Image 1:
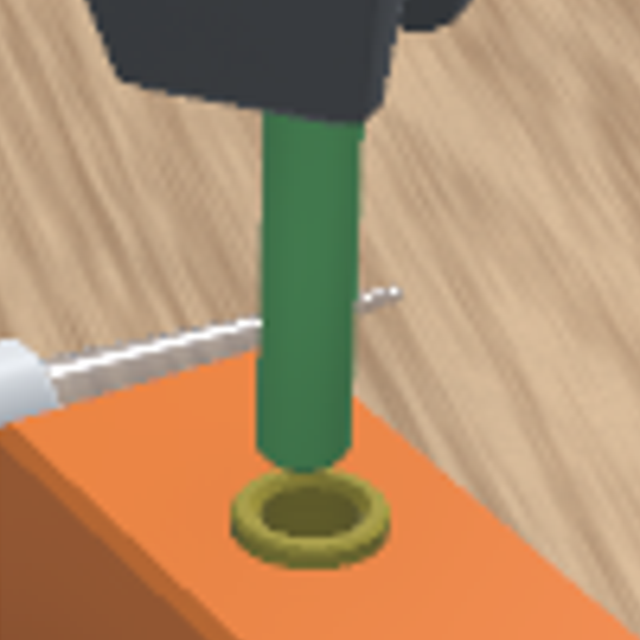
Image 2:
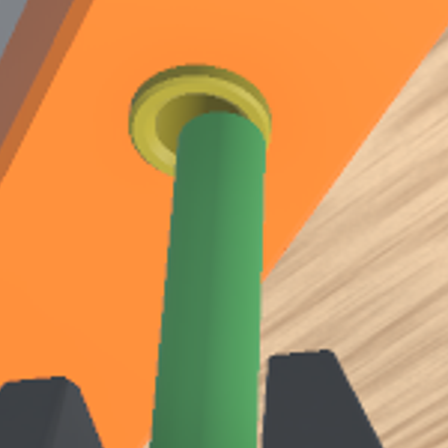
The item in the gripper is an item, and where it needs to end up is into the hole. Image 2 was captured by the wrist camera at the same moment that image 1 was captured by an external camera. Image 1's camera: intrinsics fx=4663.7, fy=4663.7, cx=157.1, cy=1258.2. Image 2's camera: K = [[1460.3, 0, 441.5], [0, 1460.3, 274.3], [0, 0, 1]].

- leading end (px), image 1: (303, 453)
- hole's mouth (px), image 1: (310, 505)
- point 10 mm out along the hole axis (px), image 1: (314, 382)
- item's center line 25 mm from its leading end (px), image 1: (313, 134)
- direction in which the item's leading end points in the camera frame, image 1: [-0.01, 0.75, 0.66]
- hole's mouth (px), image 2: (199, 134)
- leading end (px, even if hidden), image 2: (222, 138)
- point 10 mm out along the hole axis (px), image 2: (193, 222)
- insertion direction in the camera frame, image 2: [-0.06, -0.73, 0.68]
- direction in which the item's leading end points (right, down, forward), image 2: [-0.06, -0.73, 0.68]
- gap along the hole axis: 2.7 mm
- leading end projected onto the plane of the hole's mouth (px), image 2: (223, 116)
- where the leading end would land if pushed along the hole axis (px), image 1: (301, 485)
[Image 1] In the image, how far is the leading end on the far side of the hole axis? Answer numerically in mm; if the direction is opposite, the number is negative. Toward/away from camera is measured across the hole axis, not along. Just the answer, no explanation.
2.7
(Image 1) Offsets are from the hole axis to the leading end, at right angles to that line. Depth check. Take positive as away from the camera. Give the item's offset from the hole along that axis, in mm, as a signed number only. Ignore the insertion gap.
+2.7
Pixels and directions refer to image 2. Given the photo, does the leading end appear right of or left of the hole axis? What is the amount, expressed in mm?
right, 1.8 mm
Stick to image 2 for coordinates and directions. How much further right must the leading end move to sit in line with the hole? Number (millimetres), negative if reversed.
-1.8
